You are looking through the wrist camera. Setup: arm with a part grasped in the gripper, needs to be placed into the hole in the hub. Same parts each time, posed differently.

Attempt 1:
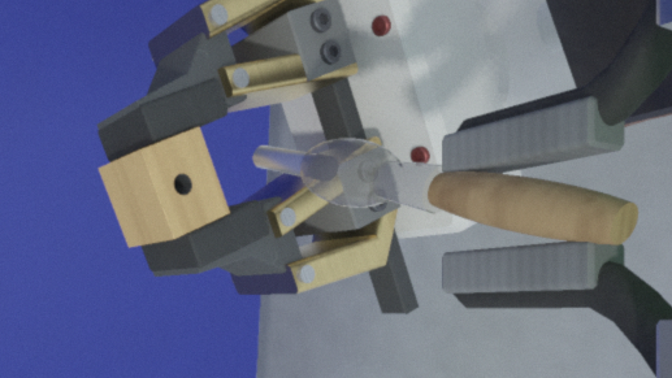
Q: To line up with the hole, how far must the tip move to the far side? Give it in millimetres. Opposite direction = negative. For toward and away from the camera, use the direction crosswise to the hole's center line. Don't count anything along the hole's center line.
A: -3.9
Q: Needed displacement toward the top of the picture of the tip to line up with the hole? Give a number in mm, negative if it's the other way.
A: -0.6
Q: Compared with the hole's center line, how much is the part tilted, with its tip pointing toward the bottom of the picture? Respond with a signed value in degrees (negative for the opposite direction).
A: -18
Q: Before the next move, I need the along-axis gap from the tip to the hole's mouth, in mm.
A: 22.8 mm

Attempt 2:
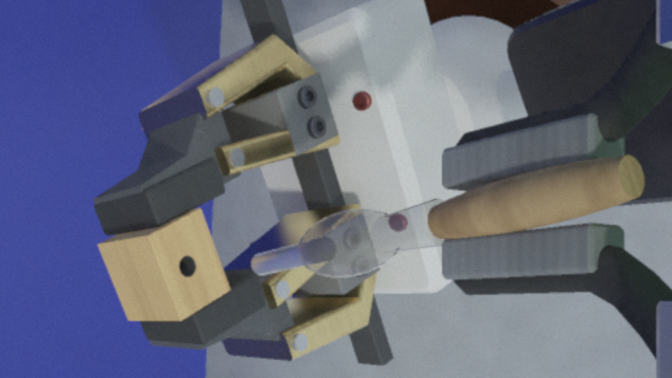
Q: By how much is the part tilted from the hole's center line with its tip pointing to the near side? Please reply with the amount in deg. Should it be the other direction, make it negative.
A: -6
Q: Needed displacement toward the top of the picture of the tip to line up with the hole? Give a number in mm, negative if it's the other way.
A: 1.1
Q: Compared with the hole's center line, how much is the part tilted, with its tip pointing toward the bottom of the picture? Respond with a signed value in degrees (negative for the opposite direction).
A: 5
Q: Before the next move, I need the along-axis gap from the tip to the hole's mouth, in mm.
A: 22.5 mm

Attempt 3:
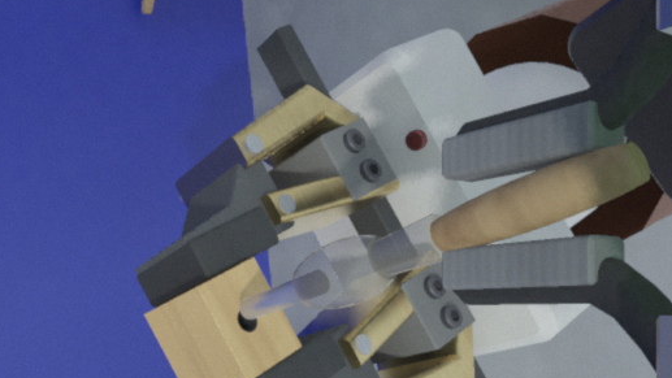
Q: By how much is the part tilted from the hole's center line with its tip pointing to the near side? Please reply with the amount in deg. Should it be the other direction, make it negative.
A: 5
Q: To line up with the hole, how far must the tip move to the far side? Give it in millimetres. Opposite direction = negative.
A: 1.6
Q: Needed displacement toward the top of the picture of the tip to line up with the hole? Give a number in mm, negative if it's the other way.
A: -2.0
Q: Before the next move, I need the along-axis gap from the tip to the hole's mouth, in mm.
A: 3.2 mm

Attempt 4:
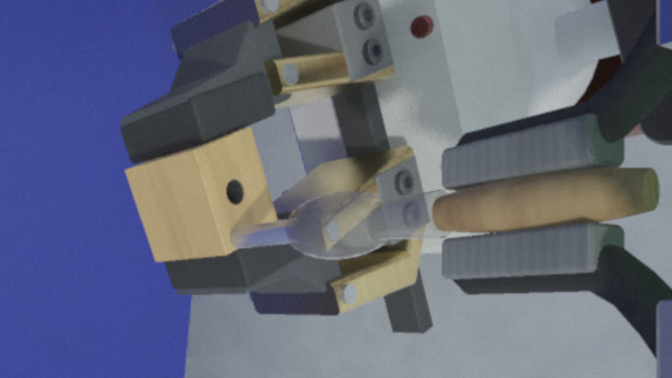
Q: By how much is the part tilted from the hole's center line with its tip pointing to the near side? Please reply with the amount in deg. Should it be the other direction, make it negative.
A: -1
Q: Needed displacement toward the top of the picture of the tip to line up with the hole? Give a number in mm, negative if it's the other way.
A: 8.8
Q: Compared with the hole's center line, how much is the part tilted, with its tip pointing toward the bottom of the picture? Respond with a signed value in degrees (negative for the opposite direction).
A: 0
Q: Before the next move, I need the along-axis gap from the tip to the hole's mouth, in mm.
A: 0.2 mm

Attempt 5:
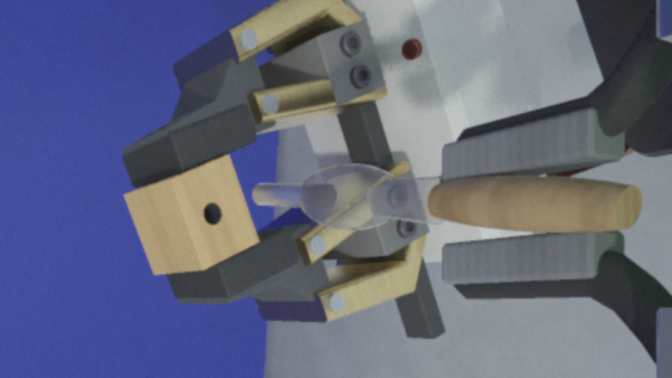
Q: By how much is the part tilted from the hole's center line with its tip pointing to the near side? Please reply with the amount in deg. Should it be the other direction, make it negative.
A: -3
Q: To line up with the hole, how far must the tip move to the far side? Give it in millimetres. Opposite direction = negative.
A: -0.8
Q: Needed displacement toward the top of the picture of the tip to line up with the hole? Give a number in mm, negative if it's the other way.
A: -1.8
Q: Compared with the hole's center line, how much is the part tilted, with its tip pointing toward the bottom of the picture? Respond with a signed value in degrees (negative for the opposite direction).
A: -10
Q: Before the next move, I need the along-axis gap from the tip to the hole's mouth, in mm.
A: 15.8 mm

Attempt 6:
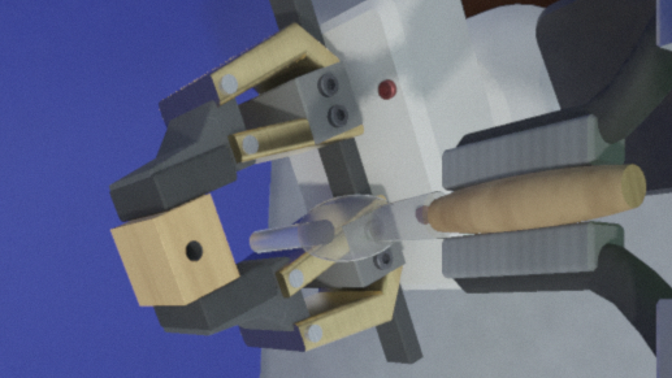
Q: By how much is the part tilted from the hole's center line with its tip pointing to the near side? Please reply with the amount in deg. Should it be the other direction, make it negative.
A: 0
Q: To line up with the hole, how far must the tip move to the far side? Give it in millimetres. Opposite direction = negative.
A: 0.0
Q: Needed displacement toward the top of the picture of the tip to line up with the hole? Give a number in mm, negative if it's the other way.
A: 0.0
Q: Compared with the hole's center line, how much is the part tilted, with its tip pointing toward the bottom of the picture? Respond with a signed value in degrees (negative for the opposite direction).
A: 0
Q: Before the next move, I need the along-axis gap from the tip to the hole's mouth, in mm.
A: 22.6 mm

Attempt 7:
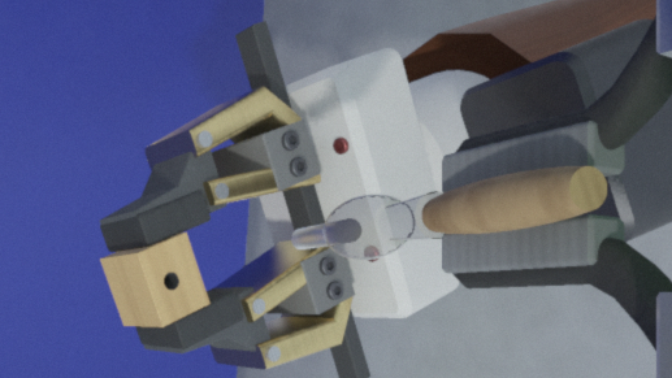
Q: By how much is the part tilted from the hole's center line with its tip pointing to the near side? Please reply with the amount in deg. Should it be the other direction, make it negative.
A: -16
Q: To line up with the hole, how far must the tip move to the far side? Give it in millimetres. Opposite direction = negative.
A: -0.9
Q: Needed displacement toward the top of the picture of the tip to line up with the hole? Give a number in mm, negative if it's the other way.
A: -6.6
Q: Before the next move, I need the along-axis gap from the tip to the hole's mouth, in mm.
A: 47.8 mm

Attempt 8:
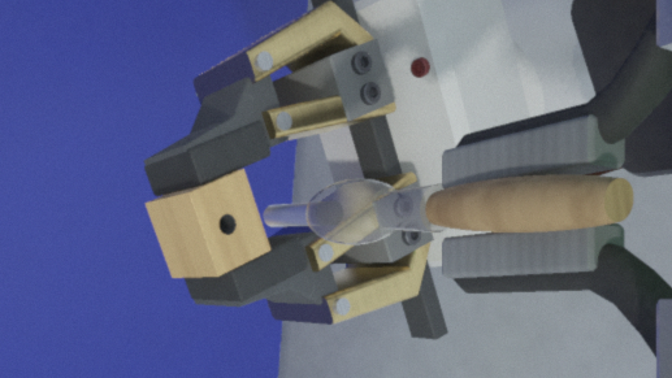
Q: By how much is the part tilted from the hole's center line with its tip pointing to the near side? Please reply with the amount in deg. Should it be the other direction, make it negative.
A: -4
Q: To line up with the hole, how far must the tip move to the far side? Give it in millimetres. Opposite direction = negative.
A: 6.1
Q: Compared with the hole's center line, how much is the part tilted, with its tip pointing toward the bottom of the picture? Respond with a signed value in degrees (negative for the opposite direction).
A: -4
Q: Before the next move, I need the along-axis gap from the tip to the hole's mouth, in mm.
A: 23.8 mm
